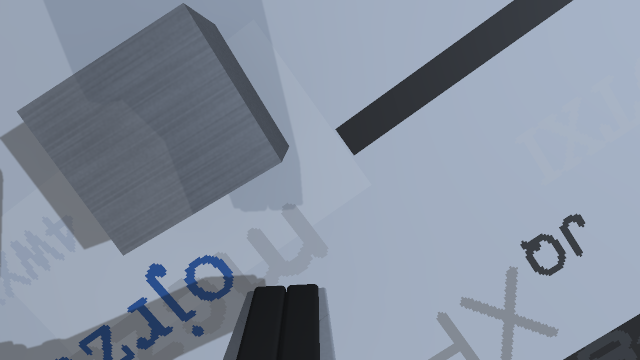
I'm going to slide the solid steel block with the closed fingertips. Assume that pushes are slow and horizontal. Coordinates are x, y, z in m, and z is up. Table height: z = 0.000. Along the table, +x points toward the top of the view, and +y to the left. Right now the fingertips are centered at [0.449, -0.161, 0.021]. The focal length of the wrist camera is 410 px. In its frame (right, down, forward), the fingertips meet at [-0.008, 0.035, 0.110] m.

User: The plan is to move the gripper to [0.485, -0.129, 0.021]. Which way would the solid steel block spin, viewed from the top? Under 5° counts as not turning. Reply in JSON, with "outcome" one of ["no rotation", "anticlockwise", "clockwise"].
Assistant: {"outcome": "clockwise"}

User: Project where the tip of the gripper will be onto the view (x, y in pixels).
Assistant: [155, 179]
